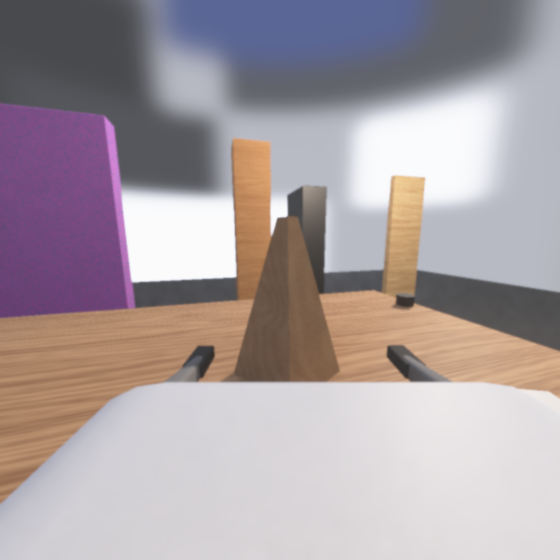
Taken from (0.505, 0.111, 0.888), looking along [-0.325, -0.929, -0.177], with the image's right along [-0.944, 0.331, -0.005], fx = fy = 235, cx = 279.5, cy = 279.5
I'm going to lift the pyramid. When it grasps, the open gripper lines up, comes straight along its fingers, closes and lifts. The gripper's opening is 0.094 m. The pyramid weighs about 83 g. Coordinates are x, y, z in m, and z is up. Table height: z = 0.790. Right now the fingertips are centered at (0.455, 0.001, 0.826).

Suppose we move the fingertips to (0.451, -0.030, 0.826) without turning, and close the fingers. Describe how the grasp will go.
It slips out as the fingers close.

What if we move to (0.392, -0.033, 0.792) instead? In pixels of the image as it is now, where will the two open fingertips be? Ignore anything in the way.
(295, 359) and (413, 359)

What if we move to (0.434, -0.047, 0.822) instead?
(238, 324) and (359, 323)
